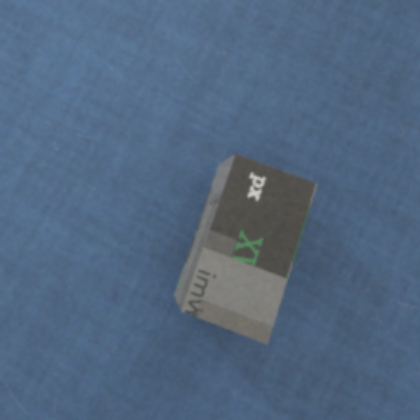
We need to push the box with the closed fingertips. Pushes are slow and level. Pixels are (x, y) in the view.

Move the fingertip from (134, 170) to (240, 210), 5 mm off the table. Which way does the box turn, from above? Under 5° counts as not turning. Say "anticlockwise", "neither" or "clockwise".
clockwise
